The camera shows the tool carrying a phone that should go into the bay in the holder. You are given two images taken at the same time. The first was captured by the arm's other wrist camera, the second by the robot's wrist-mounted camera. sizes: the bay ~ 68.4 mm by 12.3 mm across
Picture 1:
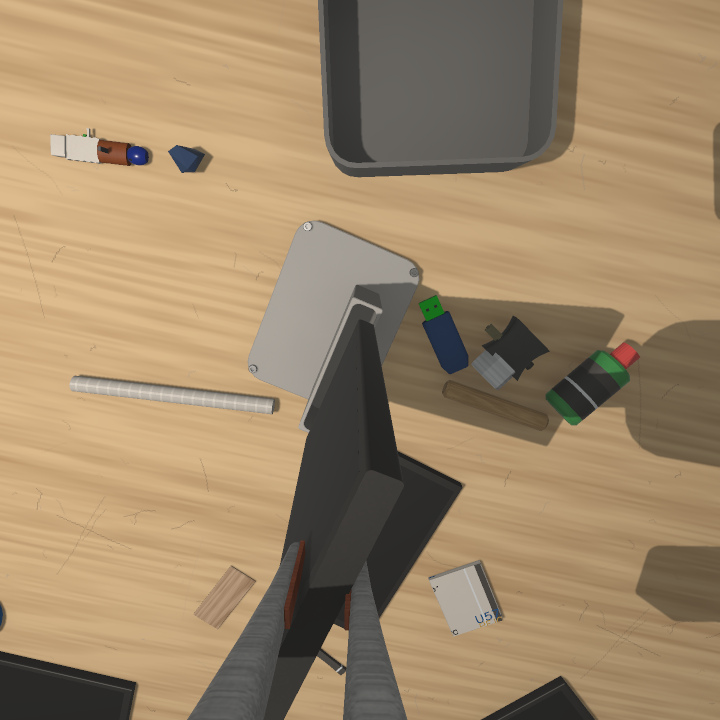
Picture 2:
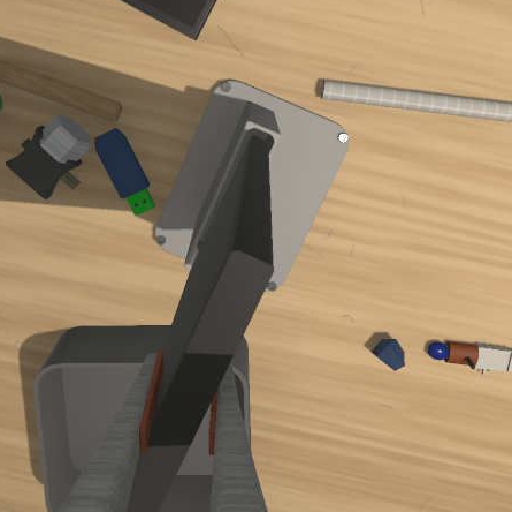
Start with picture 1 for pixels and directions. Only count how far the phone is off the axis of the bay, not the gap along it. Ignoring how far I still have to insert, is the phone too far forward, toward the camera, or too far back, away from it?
It's too far back.

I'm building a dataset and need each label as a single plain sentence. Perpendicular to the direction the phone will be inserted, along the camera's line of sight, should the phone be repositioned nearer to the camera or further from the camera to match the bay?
It should be repositioned nearer to the camera.

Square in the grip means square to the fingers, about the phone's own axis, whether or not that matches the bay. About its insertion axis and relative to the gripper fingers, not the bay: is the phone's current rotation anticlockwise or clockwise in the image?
clockwise

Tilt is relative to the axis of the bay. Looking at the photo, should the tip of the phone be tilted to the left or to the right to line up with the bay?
To the right.

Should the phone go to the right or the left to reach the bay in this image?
The left

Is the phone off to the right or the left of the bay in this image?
The right

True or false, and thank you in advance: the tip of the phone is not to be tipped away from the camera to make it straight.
False

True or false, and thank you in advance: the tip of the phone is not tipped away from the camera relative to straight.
True

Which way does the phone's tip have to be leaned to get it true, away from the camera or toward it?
Away
